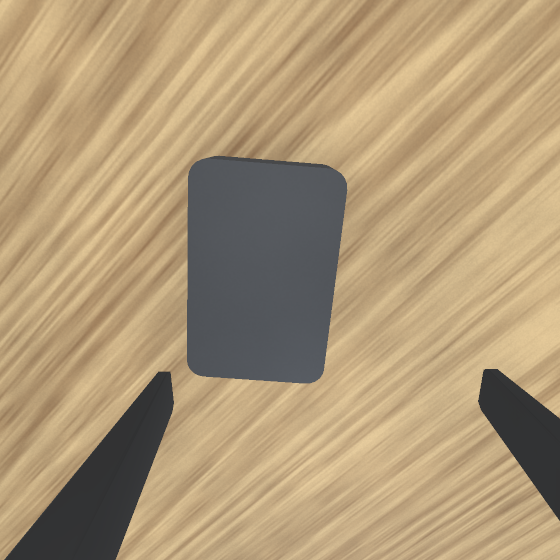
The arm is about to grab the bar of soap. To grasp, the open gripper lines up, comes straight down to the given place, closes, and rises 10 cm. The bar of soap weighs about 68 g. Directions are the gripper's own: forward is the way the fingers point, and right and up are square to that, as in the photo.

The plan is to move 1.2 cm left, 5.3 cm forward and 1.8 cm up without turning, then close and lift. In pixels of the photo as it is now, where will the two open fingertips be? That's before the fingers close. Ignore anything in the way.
(169, 255) and (380, 253)

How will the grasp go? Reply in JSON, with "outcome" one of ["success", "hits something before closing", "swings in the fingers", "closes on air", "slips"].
{"outcome": "success"}

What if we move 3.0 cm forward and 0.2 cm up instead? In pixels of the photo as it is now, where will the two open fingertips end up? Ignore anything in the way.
(196, 325) and (435, 323)

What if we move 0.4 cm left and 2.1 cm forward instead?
(176, 345) and (431, 343)

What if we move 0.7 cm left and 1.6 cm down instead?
(148, 443) and (440, 441)

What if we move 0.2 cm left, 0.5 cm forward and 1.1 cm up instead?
(166, 336) and (469, 334)
